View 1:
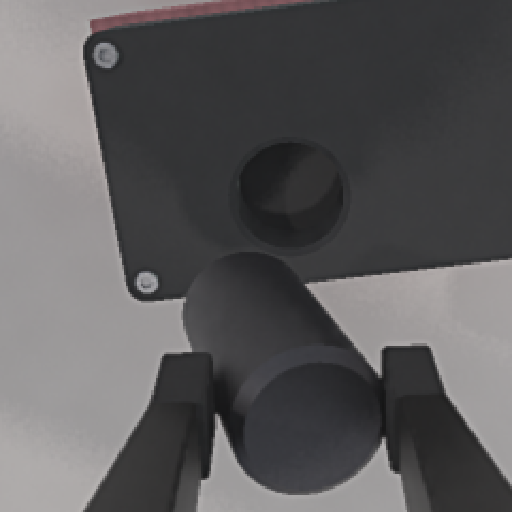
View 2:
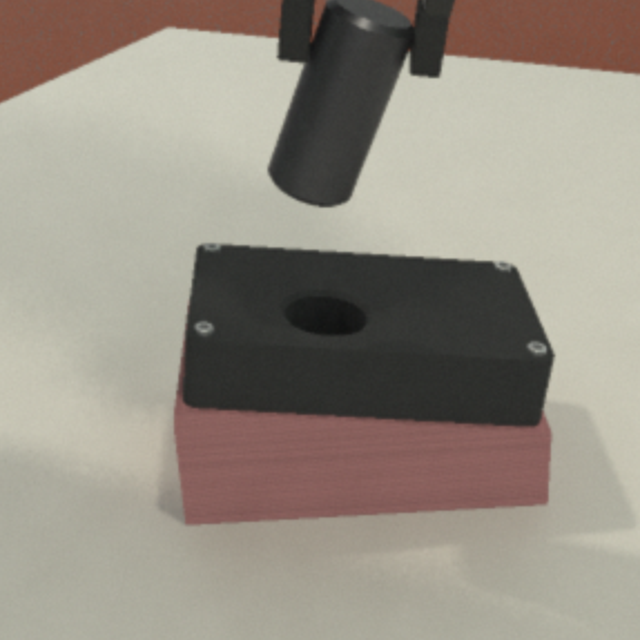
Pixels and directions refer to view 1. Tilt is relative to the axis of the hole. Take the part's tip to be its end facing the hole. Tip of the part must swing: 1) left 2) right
2
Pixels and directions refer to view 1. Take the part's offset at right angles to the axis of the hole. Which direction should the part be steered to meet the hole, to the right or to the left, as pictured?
It should be steered to the right.
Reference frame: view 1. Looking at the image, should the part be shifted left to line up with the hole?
No
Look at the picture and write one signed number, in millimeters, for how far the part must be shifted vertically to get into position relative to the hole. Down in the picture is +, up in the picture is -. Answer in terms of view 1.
-13 mm
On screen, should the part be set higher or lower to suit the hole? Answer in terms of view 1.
higher
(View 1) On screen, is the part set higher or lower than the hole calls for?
lower
